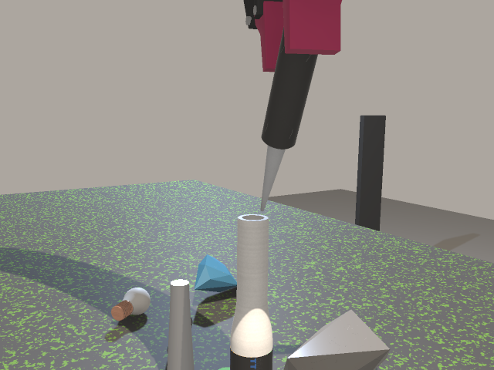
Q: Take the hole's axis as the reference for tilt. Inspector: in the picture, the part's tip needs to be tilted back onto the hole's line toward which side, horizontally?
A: Right

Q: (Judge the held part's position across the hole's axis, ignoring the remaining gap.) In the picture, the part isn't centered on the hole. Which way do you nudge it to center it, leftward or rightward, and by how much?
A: Leftward, 5.2 mm

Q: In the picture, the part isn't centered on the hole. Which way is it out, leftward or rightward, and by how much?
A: Rightward, 5.2 mm

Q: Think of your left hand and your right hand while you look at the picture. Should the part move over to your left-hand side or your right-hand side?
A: It should move over to the left-hand side.

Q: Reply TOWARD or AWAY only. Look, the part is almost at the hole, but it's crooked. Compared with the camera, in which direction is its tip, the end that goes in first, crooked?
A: AWAY

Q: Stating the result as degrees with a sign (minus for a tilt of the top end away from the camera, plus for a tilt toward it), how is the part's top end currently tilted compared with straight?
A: +26°

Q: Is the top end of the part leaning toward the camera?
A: Yes
